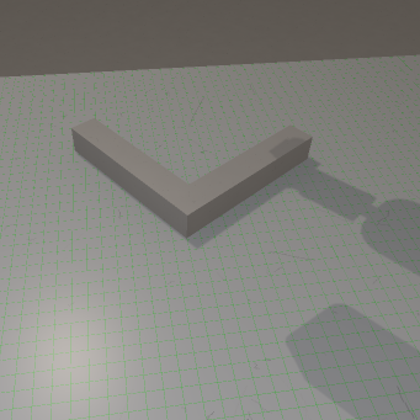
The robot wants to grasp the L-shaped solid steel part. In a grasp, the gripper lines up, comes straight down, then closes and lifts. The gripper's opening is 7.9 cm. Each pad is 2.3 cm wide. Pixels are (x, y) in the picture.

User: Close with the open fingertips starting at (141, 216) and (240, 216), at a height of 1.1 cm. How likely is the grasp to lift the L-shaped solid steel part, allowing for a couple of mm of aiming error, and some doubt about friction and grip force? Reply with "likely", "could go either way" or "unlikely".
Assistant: unlikely
